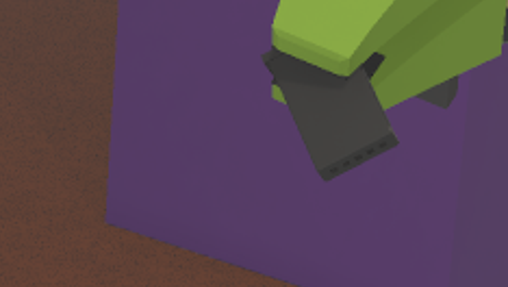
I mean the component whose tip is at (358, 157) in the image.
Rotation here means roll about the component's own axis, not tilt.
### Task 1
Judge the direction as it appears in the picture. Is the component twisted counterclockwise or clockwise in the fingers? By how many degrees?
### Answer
Counterclockwise, 22 degrees
